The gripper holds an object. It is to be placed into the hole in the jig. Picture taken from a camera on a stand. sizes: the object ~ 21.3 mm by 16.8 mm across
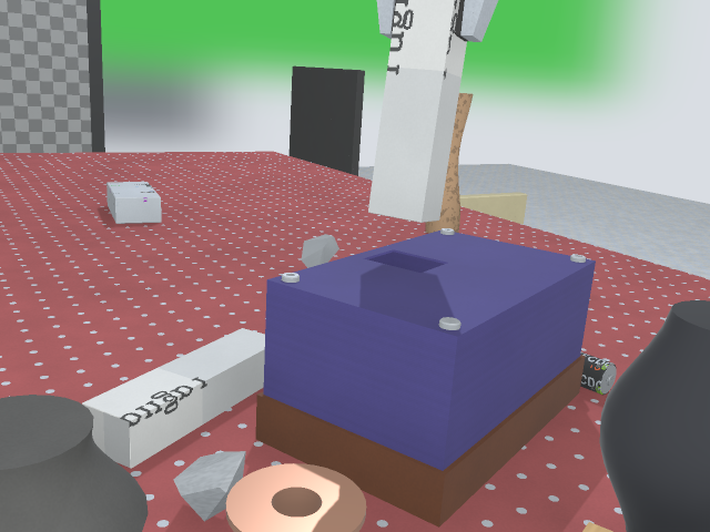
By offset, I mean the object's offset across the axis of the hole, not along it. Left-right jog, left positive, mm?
-2 mm
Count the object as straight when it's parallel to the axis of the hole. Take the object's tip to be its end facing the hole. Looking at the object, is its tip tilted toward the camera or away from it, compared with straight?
toward
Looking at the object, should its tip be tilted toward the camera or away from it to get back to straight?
away
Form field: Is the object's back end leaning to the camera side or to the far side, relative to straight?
The back end leans 5° to the far side.
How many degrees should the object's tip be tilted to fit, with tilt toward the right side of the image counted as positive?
3°
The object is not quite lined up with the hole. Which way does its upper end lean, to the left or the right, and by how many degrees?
To the right, 3°
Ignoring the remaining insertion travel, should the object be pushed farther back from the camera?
Yes.
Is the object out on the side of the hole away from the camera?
No
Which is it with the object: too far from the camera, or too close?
Too close to the camera, 4 mm.
